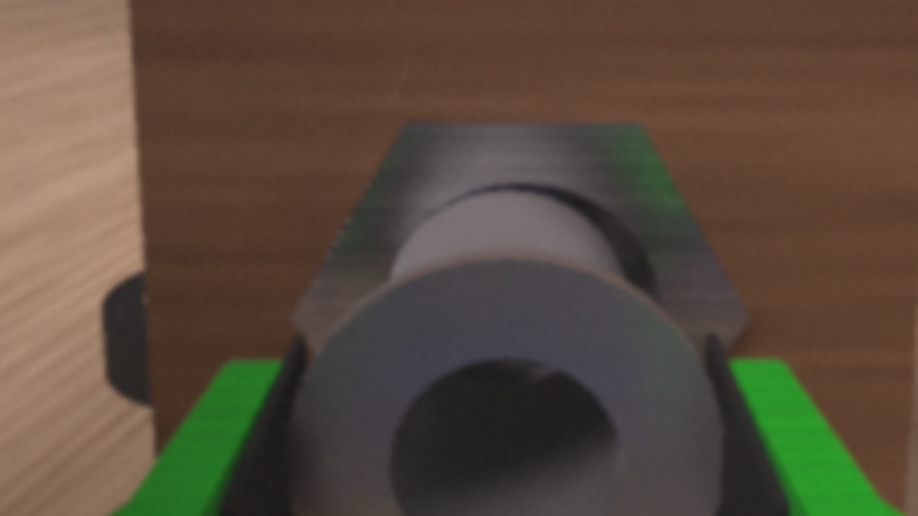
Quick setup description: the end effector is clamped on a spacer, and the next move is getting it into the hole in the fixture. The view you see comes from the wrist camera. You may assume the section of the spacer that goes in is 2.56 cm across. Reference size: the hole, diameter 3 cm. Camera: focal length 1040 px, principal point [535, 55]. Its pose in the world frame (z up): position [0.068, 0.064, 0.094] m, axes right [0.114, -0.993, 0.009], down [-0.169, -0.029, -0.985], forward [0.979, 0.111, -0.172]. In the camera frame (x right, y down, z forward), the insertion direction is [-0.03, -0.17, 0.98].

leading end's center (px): [506, 306]
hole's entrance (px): [521, 317]
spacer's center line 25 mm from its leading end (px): [506, 435]
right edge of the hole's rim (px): [661, 315]
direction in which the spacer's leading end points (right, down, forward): [-0.03, -0.19, 0.98]
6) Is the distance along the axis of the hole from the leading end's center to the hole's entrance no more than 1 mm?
yes
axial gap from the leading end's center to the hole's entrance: 0 mm
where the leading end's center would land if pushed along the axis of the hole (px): [506, 304]
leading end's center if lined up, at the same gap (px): [521, 319]
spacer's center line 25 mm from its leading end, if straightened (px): [506, 430]
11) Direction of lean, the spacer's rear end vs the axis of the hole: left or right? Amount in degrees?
0°
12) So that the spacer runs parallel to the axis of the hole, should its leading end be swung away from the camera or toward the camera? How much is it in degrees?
away, 1°
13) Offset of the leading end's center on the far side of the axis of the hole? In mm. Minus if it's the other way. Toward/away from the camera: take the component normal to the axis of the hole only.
-1
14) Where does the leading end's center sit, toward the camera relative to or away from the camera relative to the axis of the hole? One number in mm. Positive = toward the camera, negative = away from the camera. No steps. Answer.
1
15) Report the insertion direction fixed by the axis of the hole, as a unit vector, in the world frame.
[0.99, 0.14, 0.00]
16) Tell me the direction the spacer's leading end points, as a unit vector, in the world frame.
[0.99, 0.14, 0.02]
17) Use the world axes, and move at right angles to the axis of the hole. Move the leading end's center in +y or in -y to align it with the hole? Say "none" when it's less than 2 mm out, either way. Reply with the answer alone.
none
